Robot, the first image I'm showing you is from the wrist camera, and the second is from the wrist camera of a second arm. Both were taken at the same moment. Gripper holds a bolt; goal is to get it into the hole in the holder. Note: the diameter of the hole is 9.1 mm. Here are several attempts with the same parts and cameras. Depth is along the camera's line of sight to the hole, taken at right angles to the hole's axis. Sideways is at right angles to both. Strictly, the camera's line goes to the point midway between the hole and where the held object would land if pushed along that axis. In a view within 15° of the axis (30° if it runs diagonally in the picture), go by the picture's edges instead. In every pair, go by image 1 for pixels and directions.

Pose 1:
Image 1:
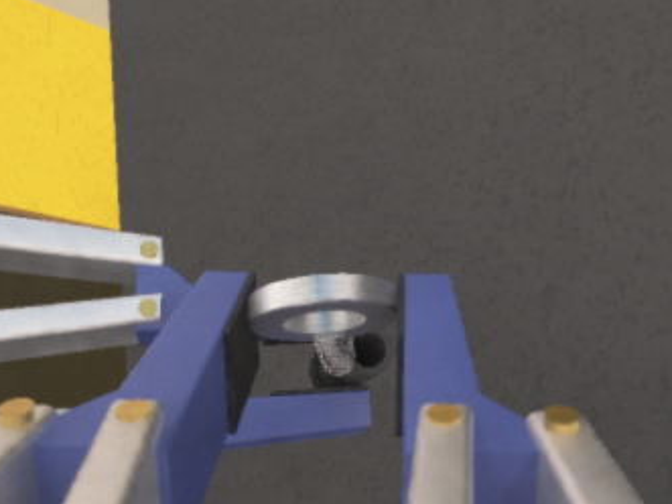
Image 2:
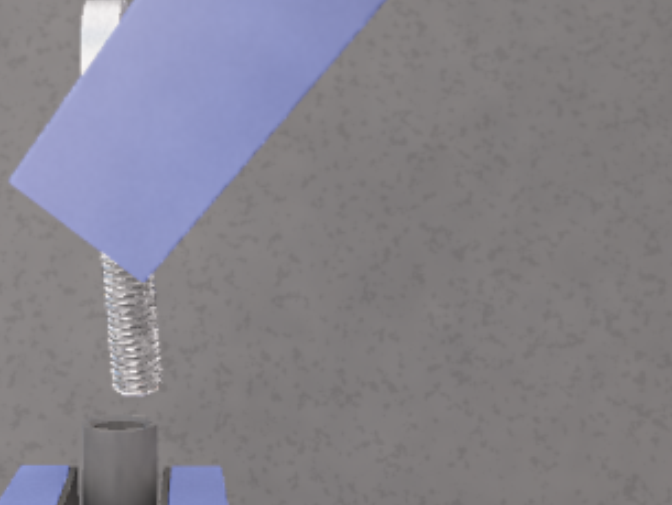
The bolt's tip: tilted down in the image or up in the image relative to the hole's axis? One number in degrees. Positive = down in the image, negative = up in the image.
0
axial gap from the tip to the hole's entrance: 9 mm

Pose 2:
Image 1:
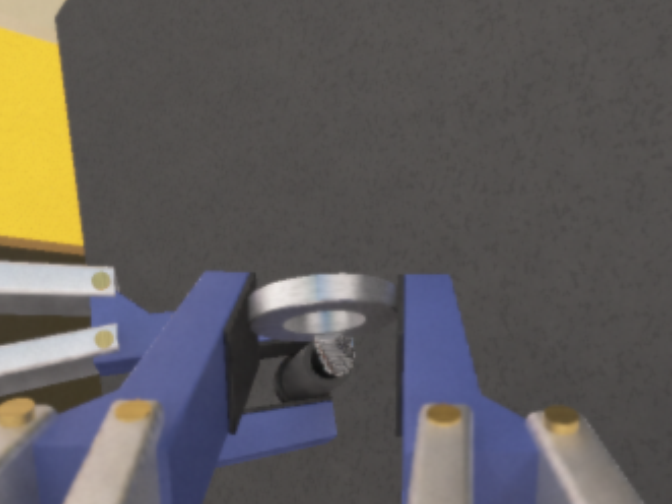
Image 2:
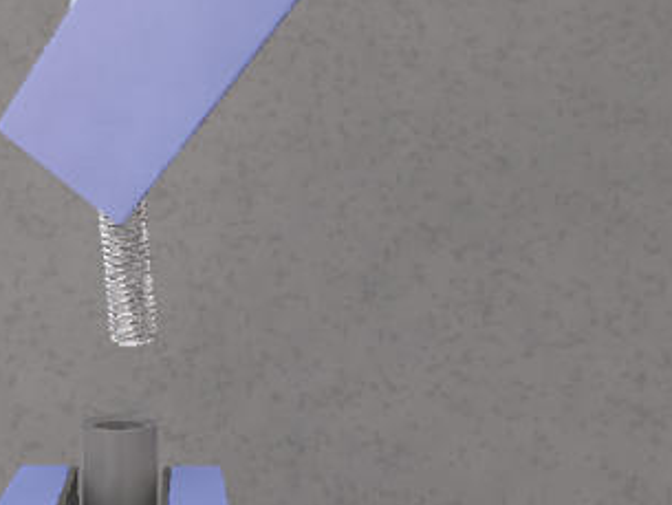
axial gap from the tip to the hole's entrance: 15 mm

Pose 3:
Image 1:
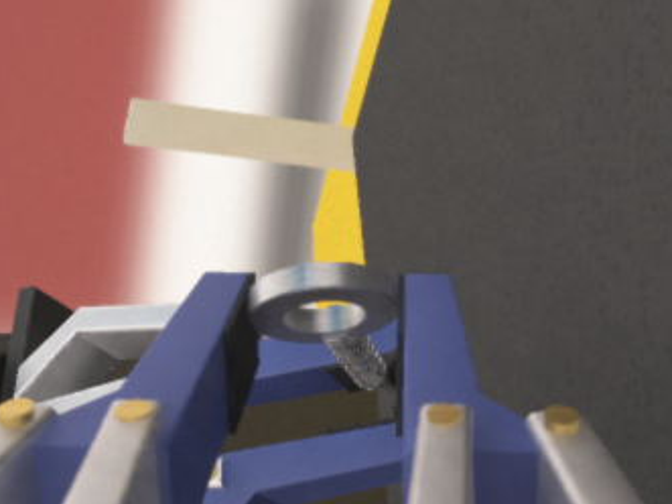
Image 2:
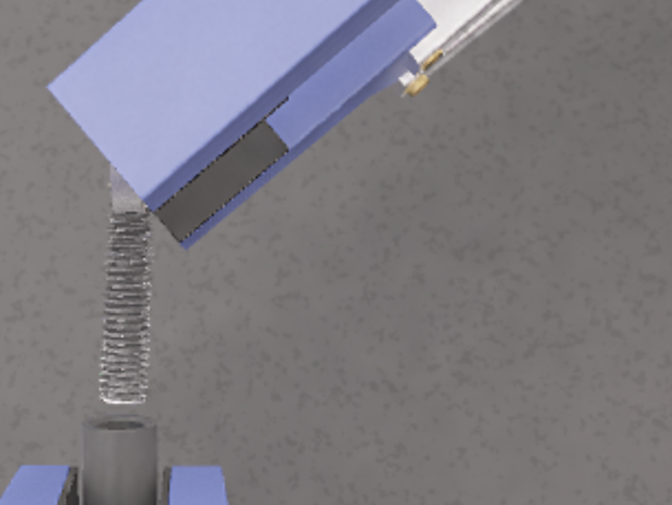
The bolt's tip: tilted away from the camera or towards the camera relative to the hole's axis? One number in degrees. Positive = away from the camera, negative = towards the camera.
3
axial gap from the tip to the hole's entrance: 6 mm

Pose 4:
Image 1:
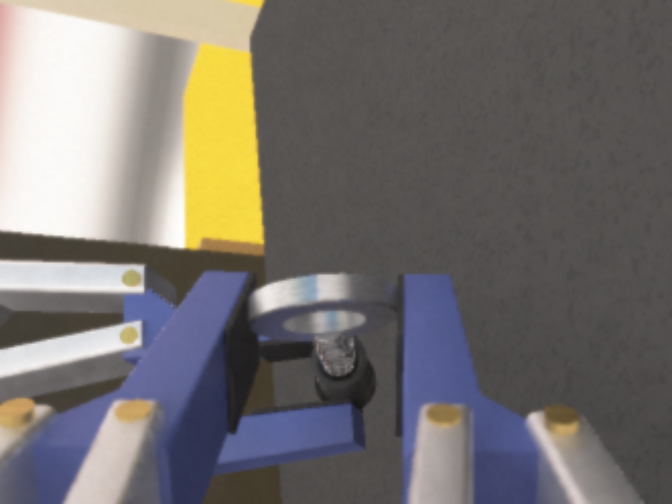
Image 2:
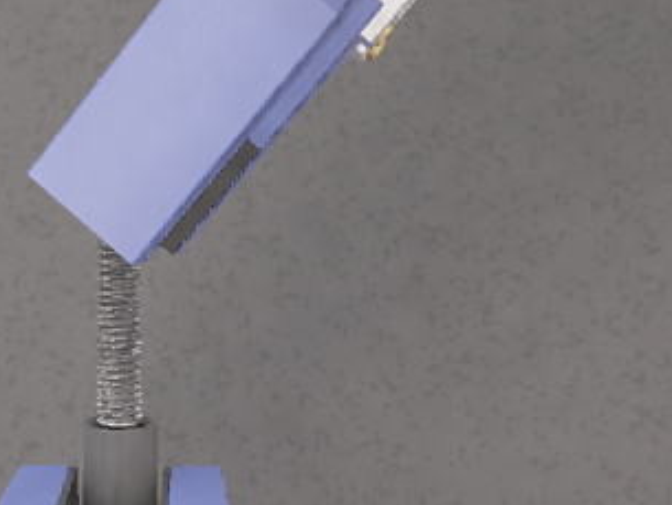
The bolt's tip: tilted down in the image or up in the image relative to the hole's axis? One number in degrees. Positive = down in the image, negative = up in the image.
0
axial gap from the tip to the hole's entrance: 0 mm

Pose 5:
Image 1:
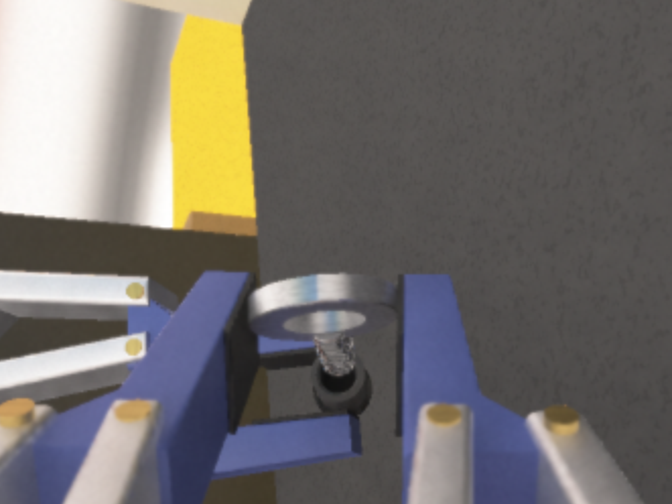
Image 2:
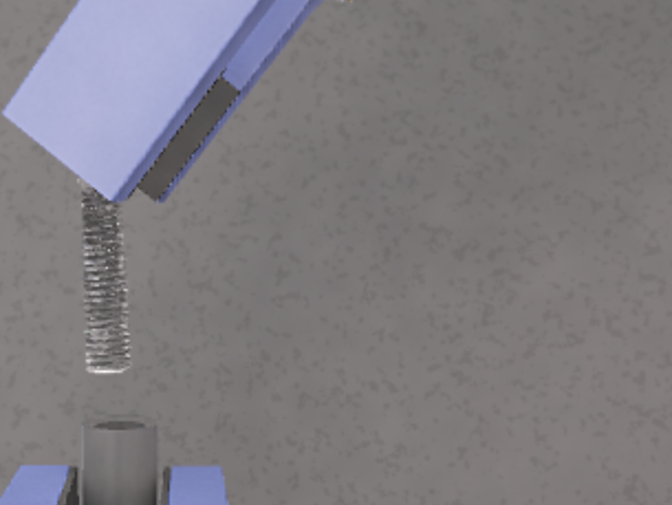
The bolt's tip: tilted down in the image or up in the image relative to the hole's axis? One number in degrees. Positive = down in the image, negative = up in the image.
2
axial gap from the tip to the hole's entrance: 9 mm
